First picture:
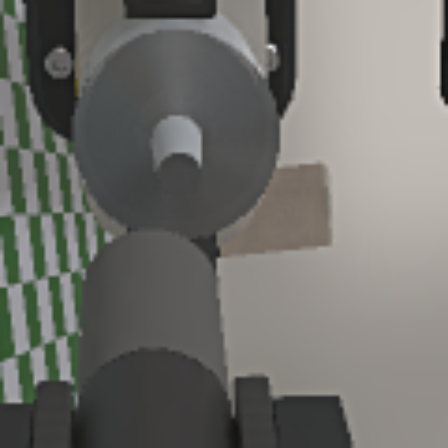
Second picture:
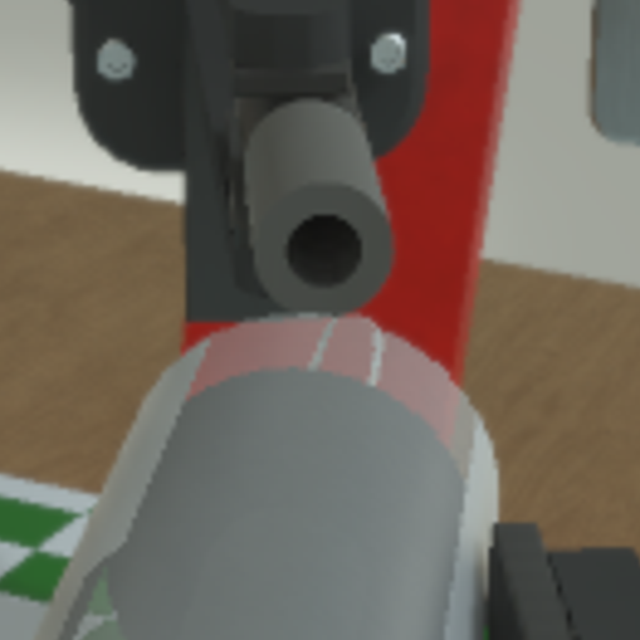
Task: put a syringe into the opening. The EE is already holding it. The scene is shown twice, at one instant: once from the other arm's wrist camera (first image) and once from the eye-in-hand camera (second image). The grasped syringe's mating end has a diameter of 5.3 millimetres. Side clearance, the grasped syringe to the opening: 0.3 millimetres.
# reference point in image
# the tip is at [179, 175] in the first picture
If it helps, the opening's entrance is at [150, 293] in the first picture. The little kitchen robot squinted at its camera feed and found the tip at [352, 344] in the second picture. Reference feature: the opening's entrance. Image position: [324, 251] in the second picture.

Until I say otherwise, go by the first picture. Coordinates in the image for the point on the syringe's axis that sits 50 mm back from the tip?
[173, 105]

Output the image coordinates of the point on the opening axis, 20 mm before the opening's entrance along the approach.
[147, 205]

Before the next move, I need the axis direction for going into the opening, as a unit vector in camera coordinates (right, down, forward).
[0.03, 0.52, -0.85]

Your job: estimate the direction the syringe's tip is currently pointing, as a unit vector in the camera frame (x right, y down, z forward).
[0.02, 0.36, -0.93]

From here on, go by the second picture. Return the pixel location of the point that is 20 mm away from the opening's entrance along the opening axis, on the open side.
[342, 347]

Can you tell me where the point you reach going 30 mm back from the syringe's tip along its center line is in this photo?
[297, 537]

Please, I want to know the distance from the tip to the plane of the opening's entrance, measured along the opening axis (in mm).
27 mm

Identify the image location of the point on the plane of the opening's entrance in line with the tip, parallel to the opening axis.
[325, 212]

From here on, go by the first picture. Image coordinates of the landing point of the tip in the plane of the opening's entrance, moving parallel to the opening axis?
[188, 291]

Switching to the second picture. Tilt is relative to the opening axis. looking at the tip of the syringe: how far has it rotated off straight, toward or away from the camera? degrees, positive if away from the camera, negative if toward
+2°

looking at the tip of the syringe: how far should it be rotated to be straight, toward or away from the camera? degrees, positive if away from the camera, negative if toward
-2°

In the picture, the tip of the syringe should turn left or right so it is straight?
left

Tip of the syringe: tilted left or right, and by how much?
Right by 10°

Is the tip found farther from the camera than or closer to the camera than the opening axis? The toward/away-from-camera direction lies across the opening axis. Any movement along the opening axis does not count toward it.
Closer

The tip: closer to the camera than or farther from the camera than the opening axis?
Closer

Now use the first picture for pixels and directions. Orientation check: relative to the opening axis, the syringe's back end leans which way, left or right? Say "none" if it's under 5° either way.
none

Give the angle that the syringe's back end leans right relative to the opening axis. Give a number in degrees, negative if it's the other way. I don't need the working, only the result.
0
